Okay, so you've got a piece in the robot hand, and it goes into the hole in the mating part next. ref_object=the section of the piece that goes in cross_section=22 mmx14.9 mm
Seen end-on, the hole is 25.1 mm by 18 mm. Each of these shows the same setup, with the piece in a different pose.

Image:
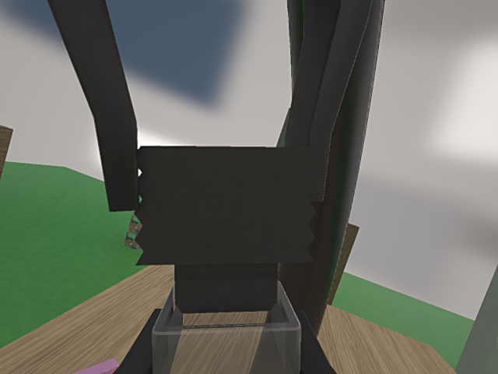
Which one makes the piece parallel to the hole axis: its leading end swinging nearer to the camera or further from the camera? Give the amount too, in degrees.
0°

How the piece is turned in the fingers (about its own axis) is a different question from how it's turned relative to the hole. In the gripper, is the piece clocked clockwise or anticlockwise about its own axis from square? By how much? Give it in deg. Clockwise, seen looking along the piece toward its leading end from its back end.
18° clockwise

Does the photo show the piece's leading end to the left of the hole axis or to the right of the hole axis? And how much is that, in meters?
0.000 m

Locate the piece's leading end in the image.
[226, 297]

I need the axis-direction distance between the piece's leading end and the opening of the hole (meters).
0.001

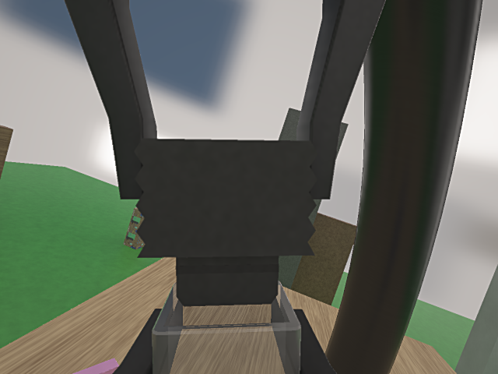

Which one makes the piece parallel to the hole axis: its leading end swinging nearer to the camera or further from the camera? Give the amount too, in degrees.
0°

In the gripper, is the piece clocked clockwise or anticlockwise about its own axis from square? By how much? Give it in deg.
0°

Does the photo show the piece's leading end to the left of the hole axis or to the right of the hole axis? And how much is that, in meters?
0.000 m

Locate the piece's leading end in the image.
[227, 291]

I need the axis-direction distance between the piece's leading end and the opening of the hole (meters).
0.002

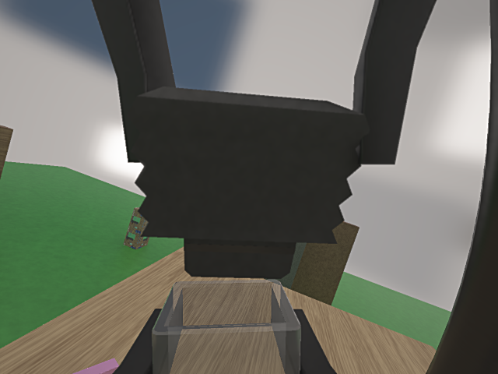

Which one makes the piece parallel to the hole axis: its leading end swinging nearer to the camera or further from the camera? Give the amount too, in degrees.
22° nearer

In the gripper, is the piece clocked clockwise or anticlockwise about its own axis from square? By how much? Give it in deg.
18° anticlockwise

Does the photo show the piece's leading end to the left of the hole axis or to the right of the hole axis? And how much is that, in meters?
0.002 m right

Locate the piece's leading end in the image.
[236, 257]

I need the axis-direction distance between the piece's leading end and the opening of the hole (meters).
0.011

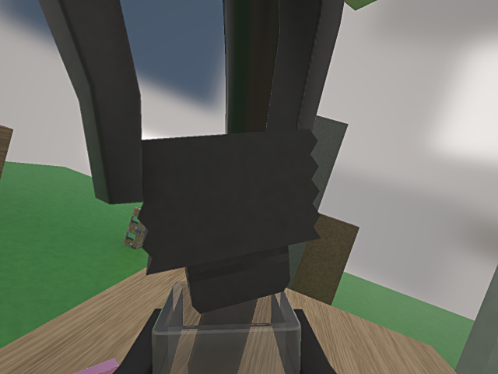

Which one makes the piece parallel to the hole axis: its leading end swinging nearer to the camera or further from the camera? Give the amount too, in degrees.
4° nearer

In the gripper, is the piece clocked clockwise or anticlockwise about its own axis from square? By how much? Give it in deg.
22° clockwise

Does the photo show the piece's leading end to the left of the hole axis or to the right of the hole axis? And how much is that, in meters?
0.002 m right

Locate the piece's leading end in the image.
[235, 287]

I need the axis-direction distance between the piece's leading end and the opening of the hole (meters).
0.004

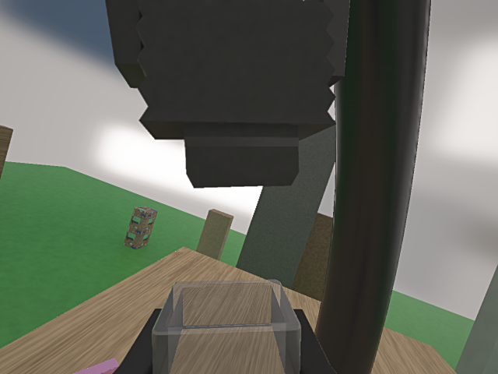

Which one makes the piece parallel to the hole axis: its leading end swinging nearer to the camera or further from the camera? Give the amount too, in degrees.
4° further

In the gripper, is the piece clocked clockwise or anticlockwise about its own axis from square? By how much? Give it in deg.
0°

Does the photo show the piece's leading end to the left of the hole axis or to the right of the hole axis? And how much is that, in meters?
0.002 m right

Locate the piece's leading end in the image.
[238, 187]

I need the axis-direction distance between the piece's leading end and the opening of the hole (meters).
0.029

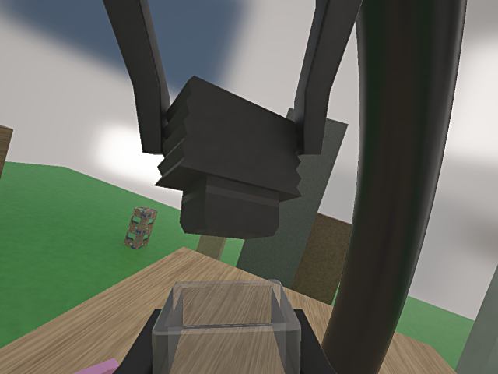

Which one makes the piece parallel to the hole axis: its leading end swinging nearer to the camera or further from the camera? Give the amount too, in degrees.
22° further

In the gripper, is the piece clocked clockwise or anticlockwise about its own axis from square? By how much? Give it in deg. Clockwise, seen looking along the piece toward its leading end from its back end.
31° anticlockwise

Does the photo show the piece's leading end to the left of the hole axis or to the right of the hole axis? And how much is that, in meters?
0.000 m

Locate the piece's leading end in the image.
[228, 234]

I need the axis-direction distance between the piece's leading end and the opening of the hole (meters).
0.015

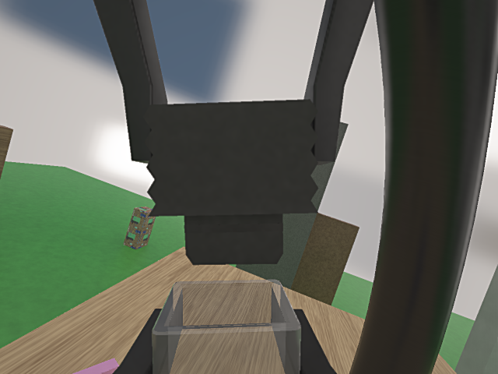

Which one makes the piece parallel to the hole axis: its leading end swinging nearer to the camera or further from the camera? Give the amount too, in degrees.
1° further

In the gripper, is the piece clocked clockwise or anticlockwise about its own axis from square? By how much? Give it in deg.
1° clockwise

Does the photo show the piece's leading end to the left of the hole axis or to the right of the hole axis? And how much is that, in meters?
0.002 m right

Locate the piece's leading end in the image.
[236, 255]

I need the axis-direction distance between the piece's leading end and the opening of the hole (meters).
0.011

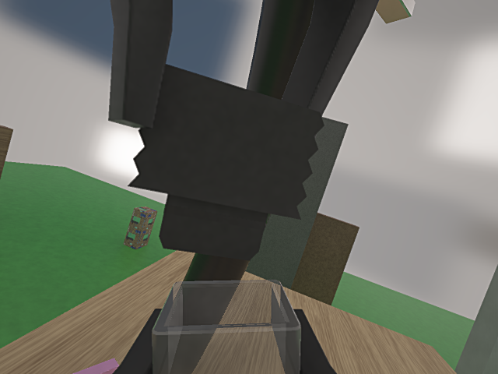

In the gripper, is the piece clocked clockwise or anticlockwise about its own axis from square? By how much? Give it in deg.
26° clockwise

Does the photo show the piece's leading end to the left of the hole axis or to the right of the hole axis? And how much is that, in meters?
0.005 m left

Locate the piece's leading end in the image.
[205, 245]

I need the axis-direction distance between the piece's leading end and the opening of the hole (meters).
0.014
